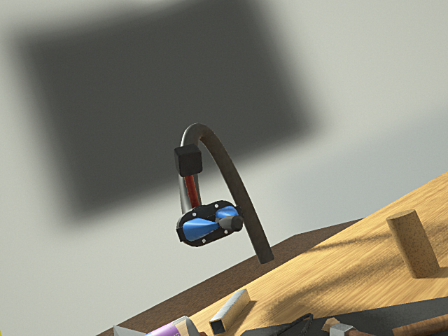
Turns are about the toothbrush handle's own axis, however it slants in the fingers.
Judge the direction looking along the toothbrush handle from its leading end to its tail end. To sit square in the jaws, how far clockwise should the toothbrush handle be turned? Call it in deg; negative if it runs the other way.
-27
